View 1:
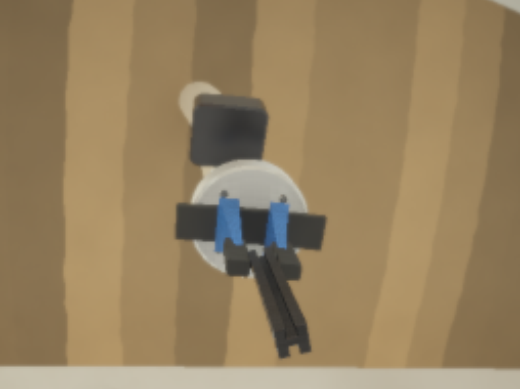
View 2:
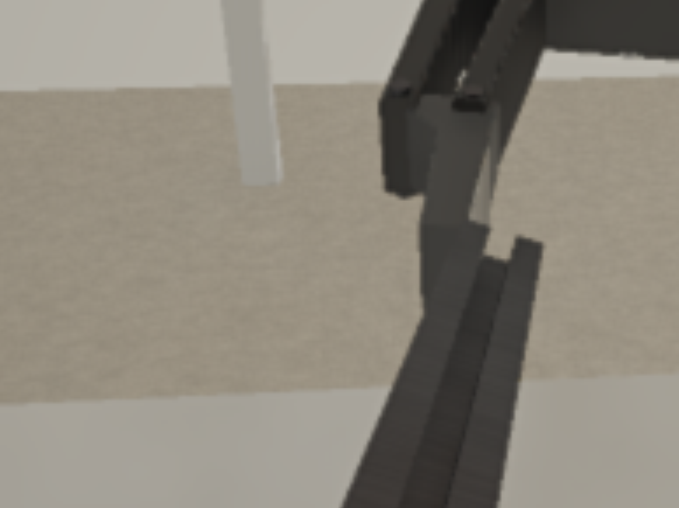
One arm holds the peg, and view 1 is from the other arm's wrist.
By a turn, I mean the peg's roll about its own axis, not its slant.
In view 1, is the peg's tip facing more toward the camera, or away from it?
toward
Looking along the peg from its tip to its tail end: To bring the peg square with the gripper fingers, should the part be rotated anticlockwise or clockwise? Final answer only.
clockwise
